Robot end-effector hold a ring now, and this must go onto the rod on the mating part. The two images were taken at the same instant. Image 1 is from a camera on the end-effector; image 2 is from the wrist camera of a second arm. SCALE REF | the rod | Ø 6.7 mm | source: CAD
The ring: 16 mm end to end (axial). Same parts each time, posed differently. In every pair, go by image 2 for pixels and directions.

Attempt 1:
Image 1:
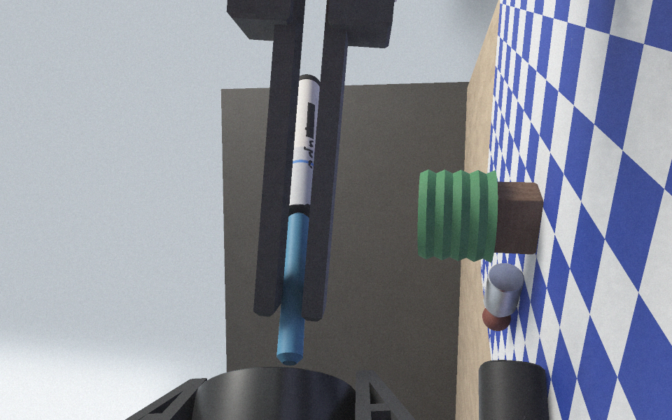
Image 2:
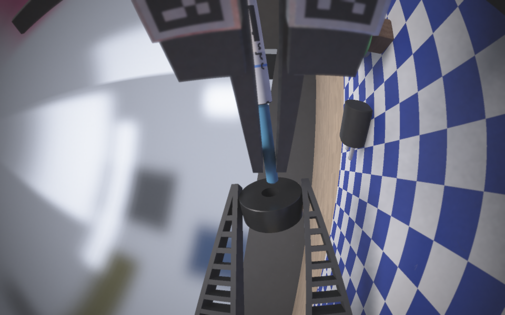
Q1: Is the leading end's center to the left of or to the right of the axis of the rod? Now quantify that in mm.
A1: Left, 2 mm
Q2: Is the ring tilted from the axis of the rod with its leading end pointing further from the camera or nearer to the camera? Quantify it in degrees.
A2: Further, 4 degrees

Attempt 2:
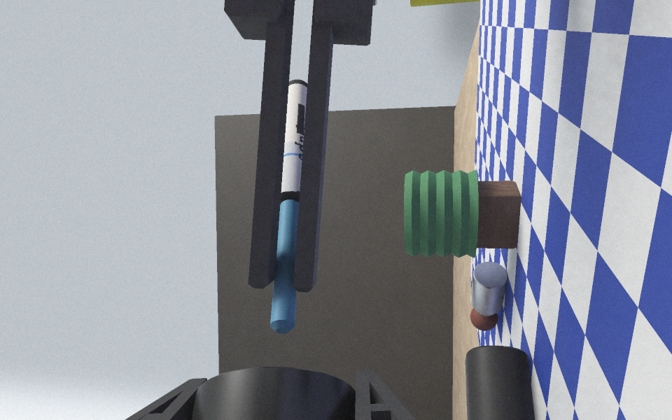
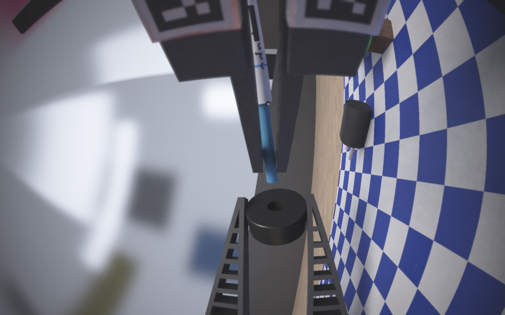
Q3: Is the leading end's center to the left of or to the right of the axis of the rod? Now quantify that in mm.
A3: 0 mm
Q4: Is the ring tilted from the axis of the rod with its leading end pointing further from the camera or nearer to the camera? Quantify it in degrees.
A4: 0 degrees
